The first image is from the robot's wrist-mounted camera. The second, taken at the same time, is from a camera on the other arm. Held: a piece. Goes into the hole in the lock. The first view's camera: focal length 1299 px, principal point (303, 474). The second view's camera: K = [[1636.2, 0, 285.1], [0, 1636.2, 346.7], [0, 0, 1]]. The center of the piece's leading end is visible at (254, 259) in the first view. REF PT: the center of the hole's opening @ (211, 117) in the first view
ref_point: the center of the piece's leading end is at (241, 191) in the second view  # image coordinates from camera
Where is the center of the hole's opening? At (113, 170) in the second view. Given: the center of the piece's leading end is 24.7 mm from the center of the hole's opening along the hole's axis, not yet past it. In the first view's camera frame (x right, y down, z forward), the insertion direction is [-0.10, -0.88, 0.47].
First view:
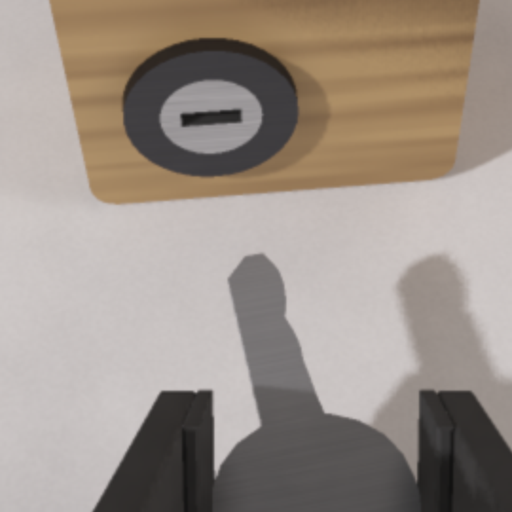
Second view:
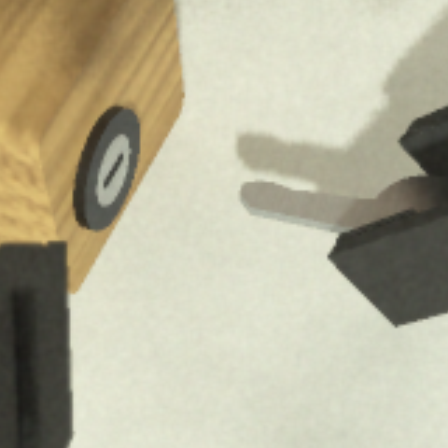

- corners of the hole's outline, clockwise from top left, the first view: (180, 113), (241, 108), (242, 122), (181, 126)
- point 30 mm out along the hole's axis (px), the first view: (227, 295)
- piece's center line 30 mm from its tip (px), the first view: (303, 461)
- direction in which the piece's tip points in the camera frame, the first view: [-0.21, -0.87, 0.44]
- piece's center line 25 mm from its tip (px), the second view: (370, 218)
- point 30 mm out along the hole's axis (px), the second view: (259, 214)
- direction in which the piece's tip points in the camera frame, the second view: [-0.97, -0.21, 0.15]
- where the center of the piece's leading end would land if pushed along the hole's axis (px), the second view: (122, 156)
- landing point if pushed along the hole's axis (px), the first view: (239, 116)
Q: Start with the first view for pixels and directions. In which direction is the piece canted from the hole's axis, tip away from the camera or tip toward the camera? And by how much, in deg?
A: toward, 1°
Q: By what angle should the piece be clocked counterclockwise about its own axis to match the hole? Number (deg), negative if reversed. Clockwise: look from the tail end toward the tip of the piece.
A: 0
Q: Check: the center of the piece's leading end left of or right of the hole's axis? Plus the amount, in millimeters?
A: right, 3.9 mm
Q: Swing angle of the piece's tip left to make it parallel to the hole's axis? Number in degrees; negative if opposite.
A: -7
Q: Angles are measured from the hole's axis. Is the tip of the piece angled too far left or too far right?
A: Too far left
